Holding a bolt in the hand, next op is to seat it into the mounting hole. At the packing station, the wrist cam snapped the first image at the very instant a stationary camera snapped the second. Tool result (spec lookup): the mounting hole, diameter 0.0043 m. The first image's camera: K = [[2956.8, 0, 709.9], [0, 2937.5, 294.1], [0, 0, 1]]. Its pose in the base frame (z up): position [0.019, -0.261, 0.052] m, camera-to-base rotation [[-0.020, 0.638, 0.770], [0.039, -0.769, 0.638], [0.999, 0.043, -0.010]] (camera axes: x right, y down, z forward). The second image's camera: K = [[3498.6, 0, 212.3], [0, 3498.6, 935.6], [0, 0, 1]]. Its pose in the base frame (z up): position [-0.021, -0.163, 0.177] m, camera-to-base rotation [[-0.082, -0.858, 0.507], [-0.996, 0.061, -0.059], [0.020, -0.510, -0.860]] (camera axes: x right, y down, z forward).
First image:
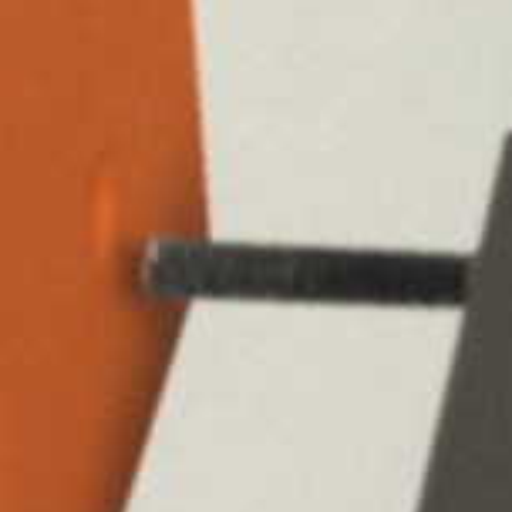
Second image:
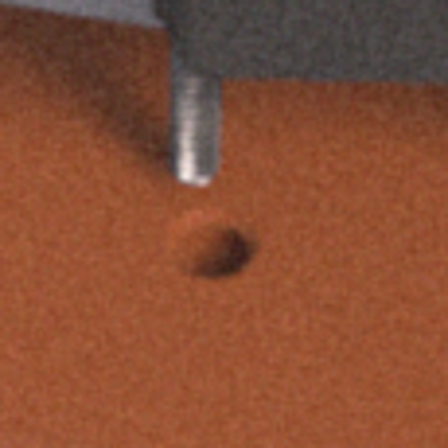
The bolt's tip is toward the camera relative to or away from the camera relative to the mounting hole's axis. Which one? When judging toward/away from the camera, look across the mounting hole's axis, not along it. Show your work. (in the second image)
The second image: tip at [194, 167], mounting hole at [211, 243]
The first image: tip at [148, 267], mounting hole at [100, 209]
Let g be the gap along the axis, d the offset away from the second image's camera, and s the offset to the right in the second image
s ≈ -1.1 mm
In the second image it looks 4.3 mm out along the axis: 0.67 g + 0.74 d = 4.3
In the first image it looks 2.2 mm out along the axis: 0.98 g + 0.15 d - 0.15 s = 2.2
Solving: g = 1.4 mm, d = 4.6 mm
Answer: away
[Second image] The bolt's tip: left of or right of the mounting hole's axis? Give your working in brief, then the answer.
Tip at [194, 167], mounting hole at [211, 243]
Gap along the axis ≈ 1.4 mm
Pushed straight in, it lands at [193, 183]
Its miss has a component of 19.6 px left
Scale that way ≈ 17.27 px/mm
Offset = 19.6 / 17.27 = 1.1 mm
Answer: left
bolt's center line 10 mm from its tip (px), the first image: [371, 277]
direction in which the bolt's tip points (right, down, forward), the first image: [-1.00, -0.04, 0.01]
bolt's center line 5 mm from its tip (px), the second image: [195, 105]
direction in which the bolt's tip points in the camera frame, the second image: [-0.02, 0.51, 0.86]
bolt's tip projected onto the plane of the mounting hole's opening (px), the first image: [117, 266]
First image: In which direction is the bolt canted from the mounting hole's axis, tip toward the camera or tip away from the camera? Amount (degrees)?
0°
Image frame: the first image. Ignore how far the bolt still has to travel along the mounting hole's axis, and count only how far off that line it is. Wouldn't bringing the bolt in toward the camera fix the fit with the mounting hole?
Yes
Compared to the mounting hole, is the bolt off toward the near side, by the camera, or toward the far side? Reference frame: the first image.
Toward the far side, 4.0 mm.
